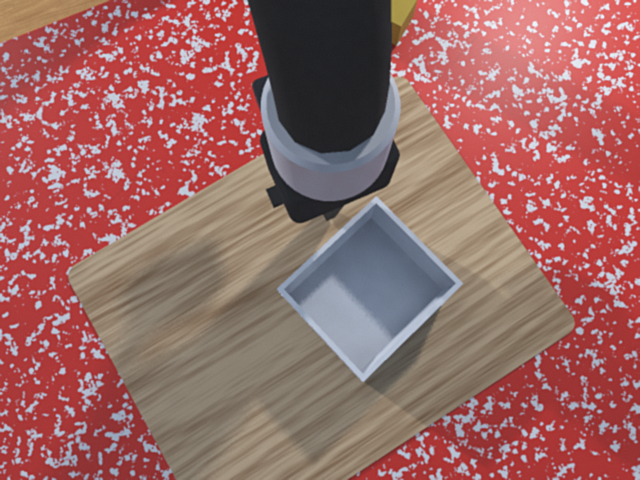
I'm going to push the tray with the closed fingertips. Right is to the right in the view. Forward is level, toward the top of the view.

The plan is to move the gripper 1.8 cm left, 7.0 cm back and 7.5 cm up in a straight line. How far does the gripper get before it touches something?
About 4.3 cm
